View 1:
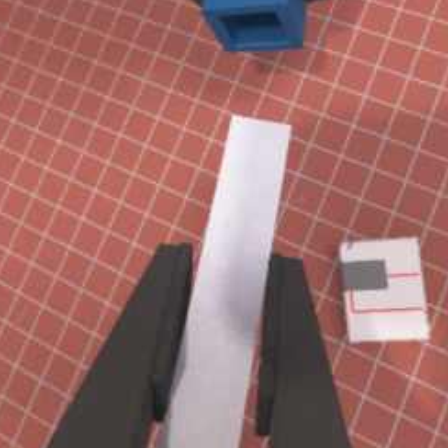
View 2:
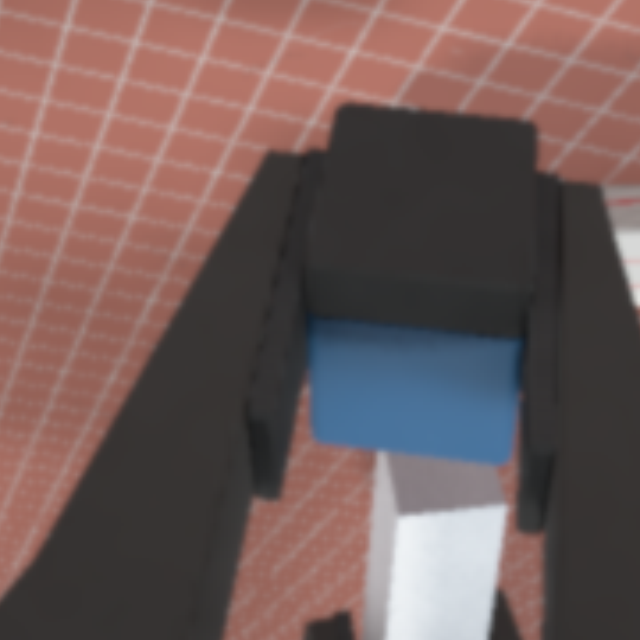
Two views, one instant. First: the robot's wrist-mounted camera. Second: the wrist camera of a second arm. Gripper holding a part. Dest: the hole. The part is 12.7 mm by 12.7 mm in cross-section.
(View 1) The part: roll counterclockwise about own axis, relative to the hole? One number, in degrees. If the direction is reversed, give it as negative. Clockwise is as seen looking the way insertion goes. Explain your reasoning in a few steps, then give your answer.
Across its tip, its midline runs from [232, 130] to [288, 140]
Matched to the hole, that would run from [233, 134] to [288, 135]
So it's rolled about 17° clockwise
So: -17
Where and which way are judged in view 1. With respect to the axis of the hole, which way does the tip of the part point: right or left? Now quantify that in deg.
Right, 5 degrees
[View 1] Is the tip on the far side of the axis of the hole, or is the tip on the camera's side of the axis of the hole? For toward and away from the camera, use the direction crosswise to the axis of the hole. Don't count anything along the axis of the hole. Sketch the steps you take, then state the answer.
View 1: tip at [260, 135], hole at [253, 30]
View 2: tip at [441, 463], hole at [419, 362]
Let g be the gap along the axis, d the offset away from view 1's camera, and s the offset to the right in view 1
s ≈ 3.9 mm
In view 1 it looks 22.9 mm out along the axis: 0.86 g + 0.5 d - 0.01 s = 22.9
In view 2 it looks 10.9 mm out along the axis: 0.55 g - 0.81 d - 0.21 s = 10.9
Solving: g = 25.2 mm, d = 2.6 mm
So: Far side
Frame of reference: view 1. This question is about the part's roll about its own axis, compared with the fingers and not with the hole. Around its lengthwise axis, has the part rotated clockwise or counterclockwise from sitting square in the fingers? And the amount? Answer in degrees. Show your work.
Across its tip, its midline runs from [232, 130] to [288, 140]
Square in the fingers, that would run from [232, 130] to [288, 140]
So it's rolled about 0°
So: 0 degrees
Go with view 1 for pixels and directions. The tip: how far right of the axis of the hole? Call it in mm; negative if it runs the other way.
3.9
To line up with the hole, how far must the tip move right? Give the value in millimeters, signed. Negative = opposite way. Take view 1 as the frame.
-3.9
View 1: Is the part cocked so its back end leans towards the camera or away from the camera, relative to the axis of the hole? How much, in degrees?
Towards, 9 degrees
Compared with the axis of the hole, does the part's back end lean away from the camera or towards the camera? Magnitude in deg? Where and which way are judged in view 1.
Towards, 9 degrees
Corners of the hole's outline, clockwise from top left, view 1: [217, 17], [275, 12], [288, 42], [235, 46]
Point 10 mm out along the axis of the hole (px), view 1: [249, 68]
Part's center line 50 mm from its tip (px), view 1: [214, 370]
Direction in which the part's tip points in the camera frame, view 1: [0.20, -0.82, 0.53]
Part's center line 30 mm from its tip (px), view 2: [422, 629]
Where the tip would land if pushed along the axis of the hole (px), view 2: [449, 335]
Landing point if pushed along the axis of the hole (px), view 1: [269, 37]
